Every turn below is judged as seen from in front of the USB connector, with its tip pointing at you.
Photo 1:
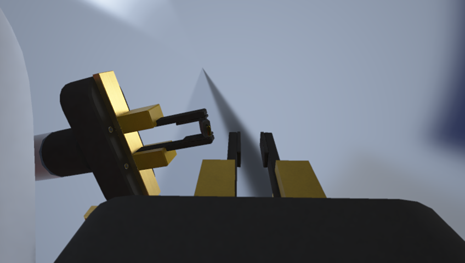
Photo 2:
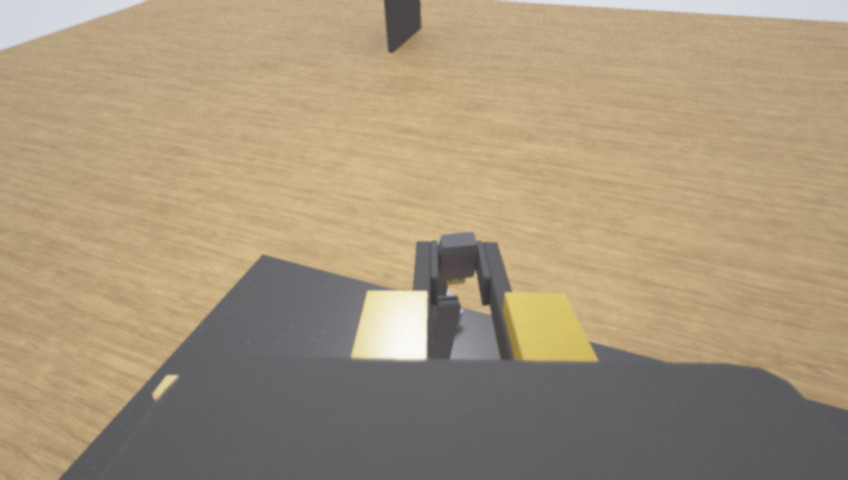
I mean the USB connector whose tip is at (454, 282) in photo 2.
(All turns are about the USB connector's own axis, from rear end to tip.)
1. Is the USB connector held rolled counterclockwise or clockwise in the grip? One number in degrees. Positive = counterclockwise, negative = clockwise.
-7

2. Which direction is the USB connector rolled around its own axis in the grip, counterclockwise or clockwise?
clockwise
